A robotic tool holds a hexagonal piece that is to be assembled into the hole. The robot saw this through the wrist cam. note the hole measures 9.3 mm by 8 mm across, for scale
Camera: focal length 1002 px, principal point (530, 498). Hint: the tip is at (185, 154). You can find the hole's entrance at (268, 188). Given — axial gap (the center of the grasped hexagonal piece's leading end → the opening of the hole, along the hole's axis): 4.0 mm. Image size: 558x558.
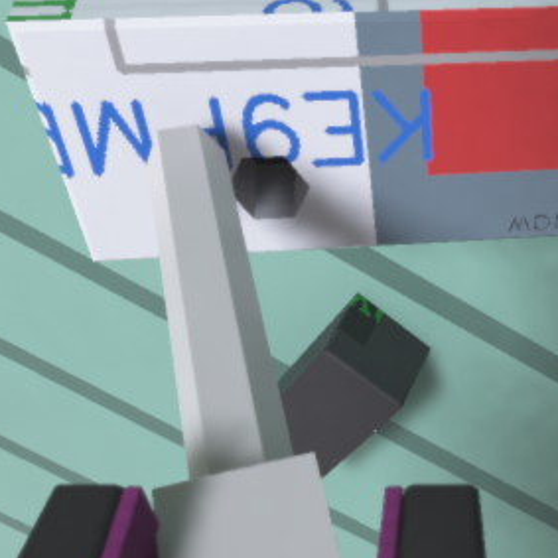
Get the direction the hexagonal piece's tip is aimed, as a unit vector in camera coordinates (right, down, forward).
[-0.30, -0.73, 0.61]
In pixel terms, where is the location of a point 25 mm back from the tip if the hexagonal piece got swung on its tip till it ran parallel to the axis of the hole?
(164, 309)
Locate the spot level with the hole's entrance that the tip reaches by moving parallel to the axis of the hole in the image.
(188, 134)
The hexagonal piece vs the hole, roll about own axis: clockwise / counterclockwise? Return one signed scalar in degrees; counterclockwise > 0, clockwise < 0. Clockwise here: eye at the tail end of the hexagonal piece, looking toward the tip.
2
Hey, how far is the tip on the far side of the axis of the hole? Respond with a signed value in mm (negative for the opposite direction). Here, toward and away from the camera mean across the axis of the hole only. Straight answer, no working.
-5
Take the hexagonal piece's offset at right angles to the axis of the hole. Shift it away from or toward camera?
Away
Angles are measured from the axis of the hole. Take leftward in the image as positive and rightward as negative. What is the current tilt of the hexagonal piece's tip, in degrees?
9°
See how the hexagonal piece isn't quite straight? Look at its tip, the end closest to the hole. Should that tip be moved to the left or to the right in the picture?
Right
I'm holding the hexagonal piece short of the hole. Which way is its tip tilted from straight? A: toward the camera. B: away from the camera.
B
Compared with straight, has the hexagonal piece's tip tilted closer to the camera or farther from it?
Farther from the camera.
